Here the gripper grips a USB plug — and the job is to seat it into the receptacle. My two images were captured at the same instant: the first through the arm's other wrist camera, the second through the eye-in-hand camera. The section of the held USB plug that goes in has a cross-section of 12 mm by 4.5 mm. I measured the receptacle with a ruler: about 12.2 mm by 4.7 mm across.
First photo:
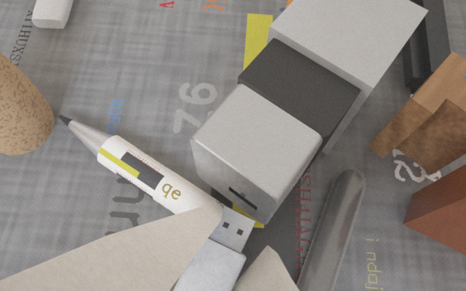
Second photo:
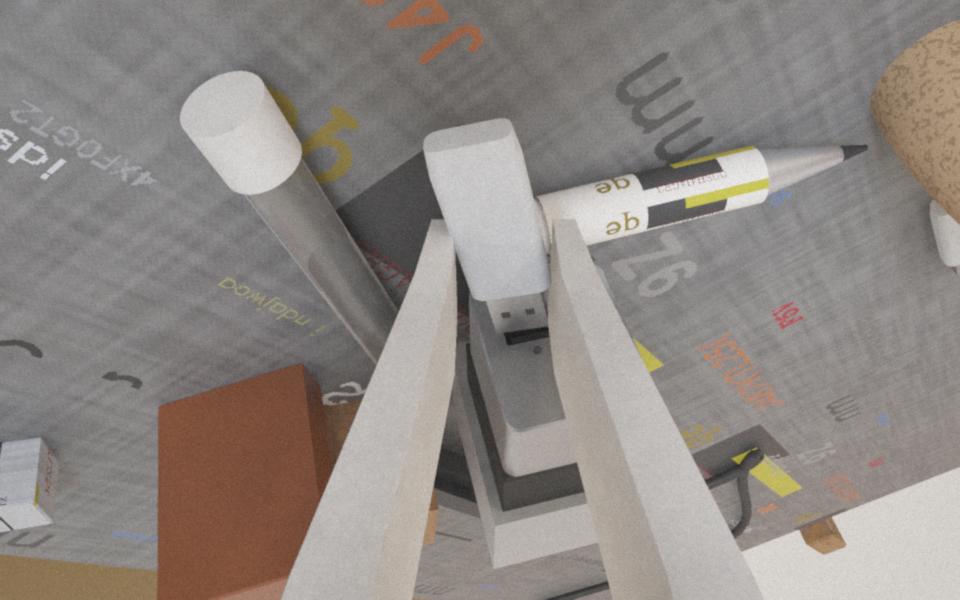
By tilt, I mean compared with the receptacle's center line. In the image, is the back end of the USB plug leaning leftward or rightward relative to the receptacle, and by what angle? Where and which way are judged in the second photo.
Leftward, 14°
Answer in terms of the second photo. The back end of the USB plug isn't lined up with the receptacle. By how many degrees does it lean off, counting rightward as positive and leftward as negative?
-14°
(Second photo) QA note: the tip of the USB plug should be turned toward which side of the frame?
Left
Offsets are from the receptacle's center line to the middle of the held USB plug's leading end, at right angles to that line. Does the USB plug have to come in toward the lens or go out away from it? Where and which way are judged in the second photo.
out
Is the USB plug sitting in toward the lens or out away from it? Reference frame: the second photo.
in
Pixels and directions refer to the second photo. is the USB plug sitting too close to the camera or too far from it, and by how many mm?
too close to the camera, 0.9 mm
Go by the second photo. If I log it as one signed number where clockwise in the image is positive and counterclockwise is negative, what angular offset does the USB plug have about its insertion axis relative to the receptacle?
14°
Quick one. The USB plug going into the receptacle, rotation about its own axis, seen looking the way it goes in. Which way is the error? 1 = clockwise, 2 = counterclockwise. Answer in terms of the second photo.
1
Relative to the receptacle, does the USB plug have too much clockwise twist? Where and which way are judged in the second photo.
Yes.
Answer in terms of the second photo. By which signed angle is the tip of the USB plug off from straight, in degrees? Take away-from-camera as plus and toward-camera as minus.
-8°
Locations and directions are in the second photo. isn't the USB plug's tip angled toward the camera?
yes
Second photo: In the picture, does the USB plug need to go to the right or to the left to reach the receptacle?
It needs to go to the right.
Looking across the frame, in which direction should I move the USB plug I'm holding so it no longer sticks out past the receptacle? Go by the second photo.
To the right.
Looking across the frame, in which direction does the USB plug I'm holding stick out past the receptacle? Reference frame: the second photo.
To the left.
